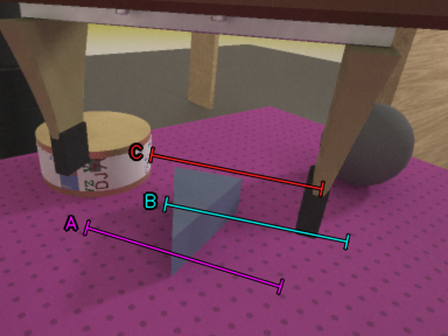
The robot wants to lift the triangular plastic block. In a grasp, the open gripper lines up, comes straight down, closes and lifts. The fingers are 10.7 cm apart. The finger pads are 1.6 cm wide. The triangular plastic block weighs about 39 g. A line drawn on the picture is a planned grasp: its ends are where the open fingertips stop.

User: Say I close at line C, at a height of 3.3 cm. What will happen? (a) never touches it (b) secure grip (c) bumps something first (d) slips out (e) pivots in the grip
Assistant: a
